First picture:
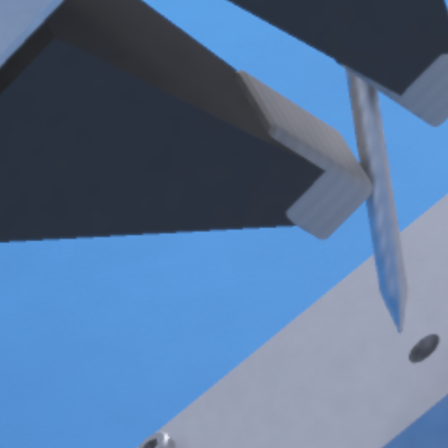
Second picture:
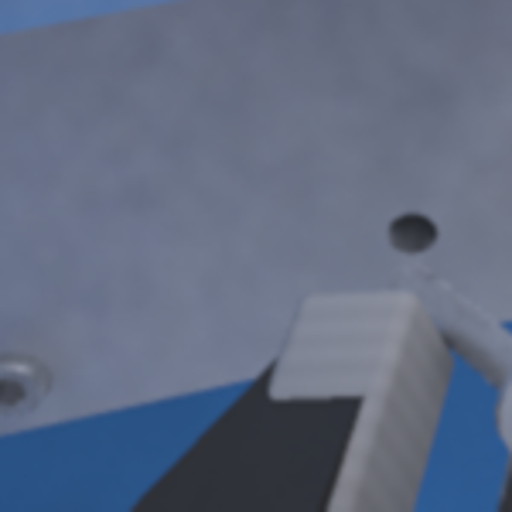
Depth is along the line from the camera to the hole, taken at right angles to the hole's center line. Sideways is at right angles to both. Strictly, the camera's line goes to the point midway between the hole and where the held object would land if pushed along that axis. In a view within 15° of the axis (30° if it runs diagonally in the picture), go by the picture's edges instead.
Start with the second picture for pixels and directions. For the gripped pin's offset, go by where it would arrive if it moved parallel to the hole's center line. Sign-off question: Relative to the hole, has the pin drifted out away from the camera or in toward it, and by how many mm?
Out away from the camera, 1.0 mm
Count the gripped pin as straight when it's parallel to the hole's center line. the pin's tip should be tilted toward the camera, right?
yes
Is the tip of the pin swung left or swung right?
It's swung left.
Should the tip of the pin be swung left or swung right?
It should be swung right.
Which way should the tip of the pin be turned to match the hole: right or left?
Right
